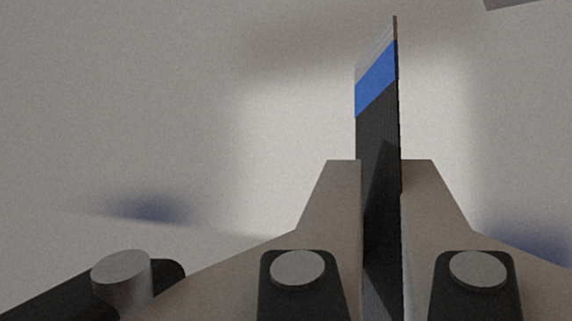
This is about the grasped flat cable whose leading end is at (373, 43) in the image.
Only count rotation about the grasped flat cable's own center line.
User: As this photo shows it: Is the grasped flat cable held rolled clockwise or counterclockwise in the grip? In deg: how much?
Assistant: Clockwise, 19°

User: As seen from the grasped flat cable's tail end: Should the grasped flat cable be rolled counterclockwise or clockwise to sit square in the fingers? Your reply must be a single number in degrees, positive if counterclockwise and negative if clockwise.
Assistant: 19

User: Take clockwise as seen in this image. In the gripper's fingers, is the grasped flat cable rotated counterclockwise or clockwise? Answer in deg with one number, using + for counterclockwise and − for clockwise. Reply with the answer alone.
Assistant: -19

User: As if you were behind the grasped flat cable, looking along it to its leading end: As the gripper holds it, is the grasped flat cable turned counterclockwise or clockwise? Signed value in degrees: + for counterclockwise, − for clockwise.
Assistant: -19
